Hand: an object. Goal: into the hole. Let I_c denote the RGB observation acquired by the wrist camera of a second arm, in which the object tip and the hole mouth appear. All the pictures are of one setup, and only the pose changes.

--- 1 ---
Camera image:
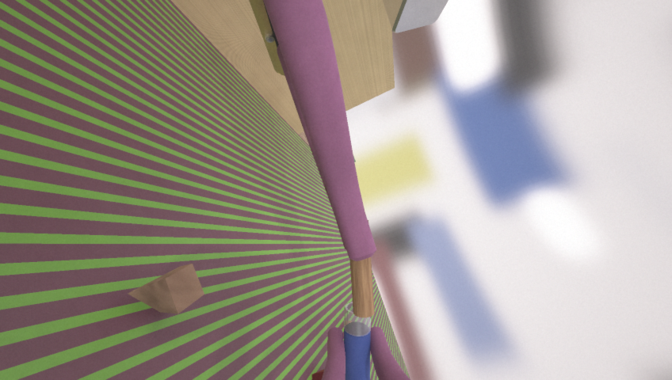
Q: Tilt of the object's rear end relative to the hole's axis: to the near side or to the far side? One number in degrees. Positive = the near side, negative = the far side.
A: 1

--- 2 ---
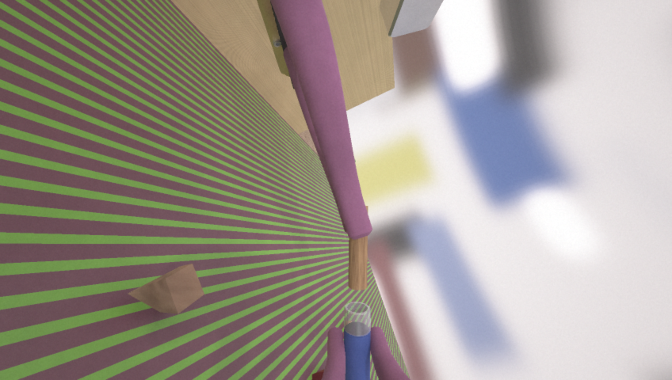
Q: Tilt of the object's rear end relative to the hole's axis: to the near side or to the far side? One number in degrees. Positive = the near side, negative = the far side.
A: 0

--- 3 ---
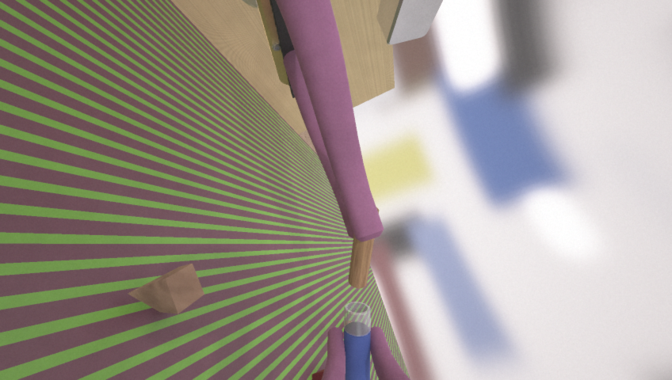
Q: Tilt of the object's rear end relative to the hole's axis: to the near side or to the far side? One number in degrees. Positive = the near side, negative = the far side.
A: 23

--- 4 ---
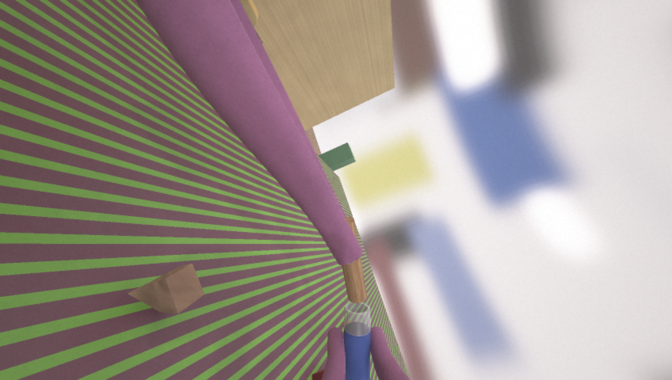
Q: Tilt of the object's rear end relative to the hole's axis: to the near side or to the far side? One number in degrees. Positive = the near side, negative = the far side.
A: 19

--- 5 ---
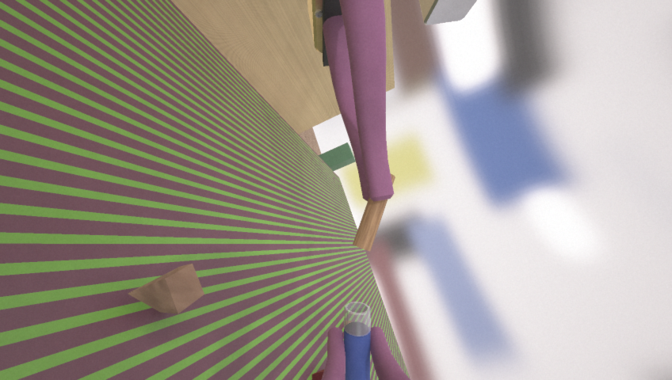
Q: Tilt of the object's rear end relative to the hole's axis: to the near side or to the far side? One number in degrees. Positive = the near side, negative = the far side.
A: -10

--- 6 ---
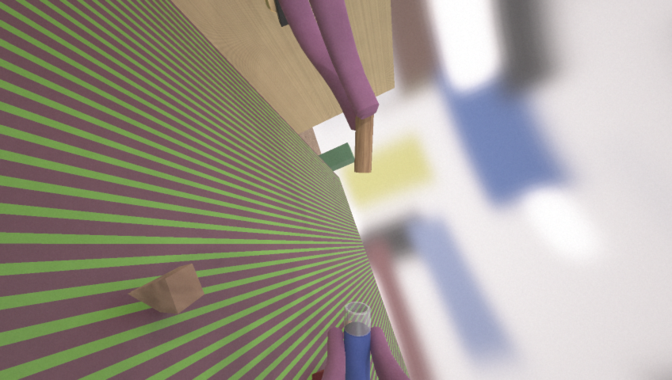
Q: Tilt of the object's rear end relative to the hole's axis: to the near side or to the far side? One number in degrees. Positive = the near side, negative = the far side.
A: 15

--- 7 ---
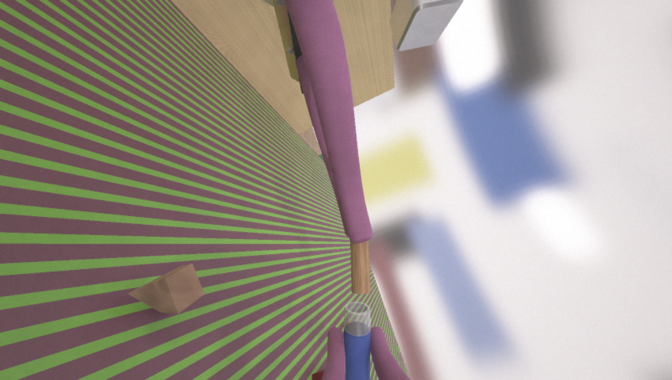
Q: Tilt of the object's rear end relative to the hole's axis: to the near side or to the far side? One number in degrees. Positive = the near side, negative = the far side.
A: -10

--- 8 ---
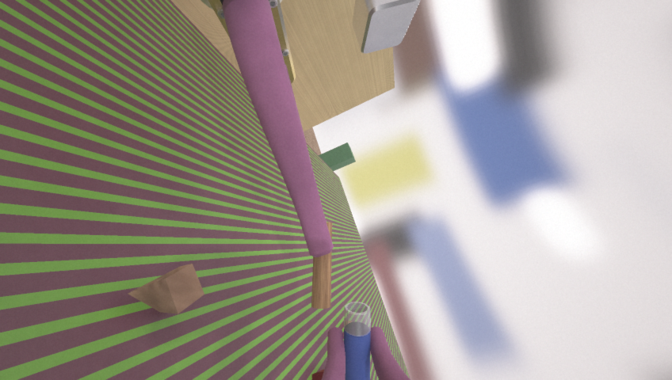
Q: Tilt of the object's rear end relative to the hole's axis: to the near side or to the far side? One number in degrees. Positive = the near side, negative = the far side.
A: -11
